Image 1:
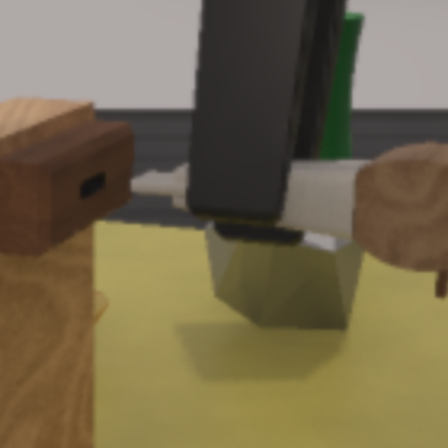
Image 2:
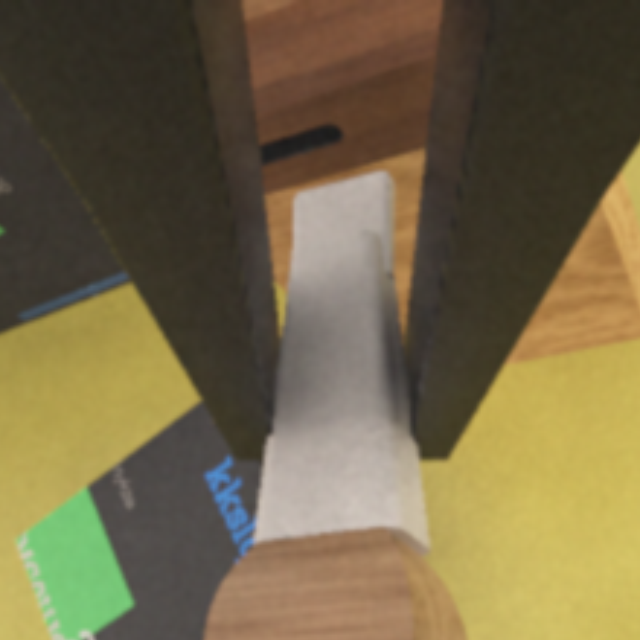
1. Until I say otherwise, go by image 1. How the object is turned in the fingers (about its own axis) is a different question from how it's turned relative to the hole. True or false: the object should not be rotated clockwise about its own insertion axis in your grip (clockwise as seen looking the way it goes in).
False
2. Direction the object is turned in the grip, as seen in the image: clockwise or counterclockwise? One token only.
counterclockwise
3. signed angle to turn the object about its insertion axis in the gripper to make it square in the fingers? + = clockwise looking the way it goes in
+23°
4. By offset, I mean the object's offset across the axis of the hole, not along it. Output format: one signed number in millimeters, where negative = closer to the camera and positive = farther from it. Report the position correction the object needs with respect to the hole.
-5.3
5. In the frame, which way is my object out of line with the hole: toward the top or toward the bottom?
top
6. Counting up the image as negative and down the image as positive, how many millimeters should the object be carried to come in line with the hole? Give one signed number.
+1.2 mm
